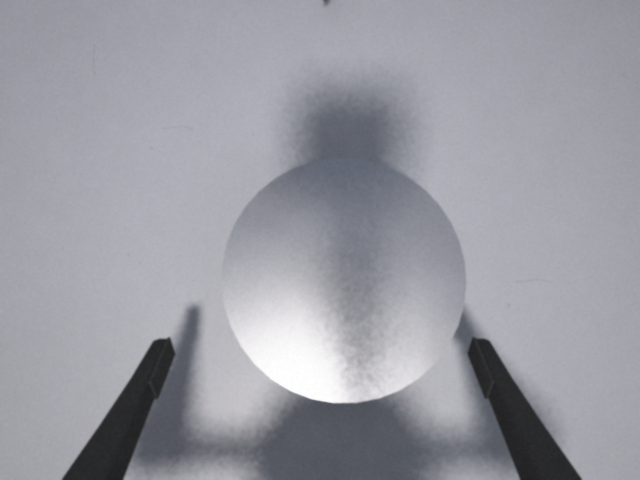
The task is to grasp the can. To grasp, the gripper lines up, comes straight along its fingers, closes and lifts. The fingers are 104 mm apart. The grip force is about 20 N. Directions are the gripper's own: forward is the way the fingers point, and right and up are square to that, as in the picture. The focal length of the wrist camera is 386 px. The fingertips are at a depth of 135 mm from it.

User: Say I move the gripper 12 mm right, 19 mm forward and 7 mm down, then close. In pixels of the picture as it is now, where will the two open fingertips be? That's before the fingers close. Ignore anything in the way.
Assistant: [222, 320] and [482, 320]

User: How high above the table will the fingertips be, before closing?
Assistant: 11 mm

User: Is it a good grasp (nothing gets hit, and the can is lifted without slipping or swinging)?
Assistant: Yes
